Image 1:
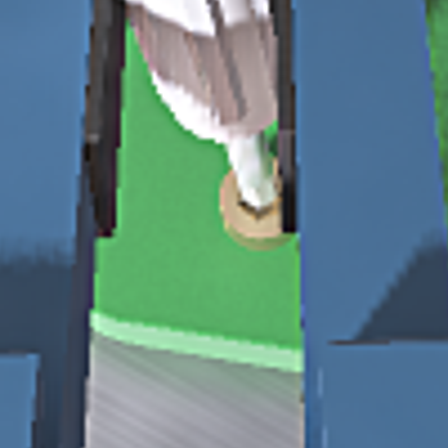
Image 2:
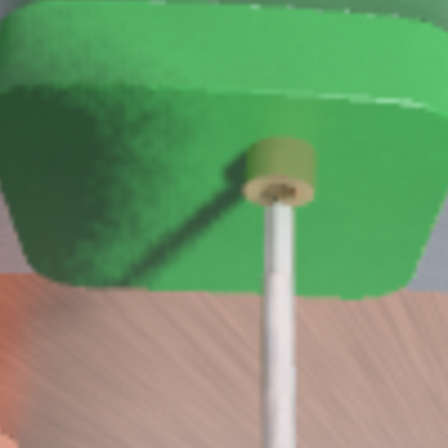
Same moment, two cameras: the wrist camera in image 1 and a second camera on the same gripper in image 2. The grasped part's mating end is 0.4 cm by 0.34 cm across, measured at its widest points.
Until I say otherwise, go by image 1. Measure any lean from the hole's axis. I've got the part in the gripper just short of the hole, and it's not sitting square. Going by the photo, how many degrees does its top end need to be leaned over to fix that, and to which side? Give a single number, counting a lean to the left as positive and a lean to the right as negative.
-3°
